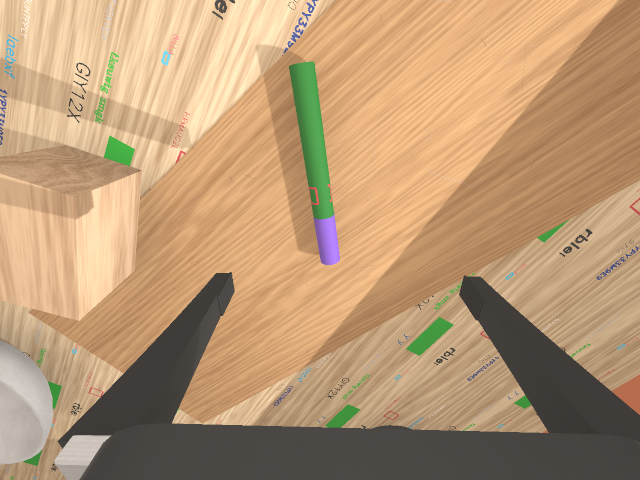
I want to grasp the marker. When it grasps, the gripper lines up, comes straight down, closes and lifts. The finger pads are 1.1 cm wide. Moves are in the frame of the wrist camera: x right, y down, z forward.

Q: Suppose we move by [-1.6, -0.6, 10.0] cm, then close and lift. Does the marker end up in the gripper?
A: Yes
